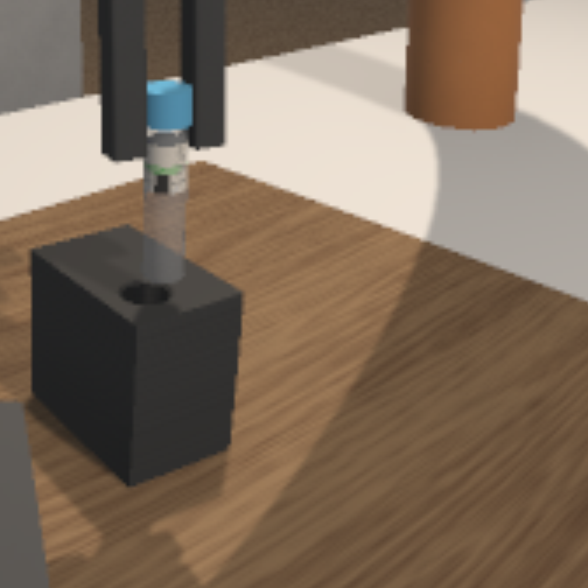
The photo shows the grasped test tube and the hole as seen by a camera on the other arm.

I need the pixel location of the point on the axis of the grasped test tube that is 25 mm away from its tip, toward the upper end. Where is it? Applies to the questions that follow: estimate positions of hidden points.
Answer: x=165, y=187

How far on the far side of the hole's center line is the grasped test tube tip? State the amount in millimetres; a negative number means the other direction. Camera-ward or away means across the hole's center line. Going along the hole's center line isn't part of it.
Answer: -6.8

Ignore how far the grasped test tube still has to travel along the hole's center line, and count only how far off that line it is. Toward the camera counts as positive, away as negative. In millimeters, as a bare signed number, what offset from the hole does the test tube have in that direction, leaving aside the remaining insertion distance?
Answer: 6.8

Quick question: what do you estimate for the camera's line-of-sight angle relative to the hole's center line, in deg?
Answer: 63.7

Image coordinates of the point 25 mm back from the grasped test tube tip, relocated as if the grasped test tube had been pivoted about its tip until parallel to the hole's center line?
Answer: x=165, y=187

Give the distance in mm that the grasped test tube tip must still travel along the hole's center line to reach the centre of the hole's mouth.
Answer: 8.2 mm

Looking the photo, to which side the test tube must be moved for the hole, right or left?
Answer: Left

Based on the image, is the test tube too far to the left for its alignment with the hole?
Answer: No

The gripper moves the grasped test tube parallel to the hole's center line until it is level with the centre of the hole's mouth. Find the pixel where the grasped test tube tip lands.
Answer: x=162, y=303

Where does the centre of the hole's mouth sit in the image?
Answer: x=145, y=292

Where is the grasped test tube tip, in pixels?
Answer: x=163, y=275

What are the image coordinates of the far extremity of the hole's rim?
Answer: x=146, y=281

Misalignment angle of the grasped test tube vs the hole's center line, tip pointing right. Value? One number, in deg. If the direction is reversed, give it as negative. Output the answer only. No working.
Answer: 0.0
